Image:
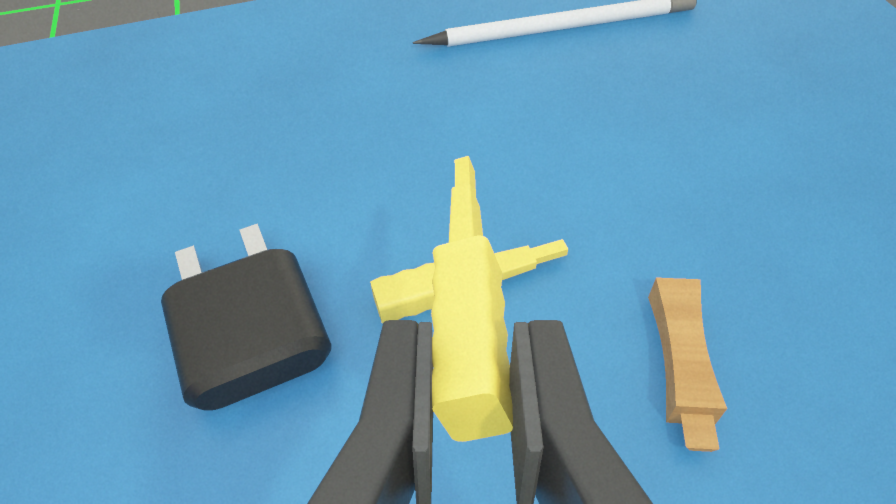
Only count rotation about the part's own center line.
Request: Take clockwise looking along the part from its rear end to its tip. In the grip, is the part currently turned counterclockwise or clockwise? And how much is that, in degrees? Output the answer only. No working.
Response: 19.7° counterclockwise
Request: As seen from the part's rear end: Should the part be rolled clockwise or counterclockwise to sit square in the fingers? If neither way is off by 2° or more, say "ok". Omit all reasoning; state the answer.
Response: Clockwise
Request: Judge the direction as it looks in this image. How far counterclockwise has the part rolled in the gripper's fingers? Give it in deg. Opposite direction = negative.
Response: 19.7
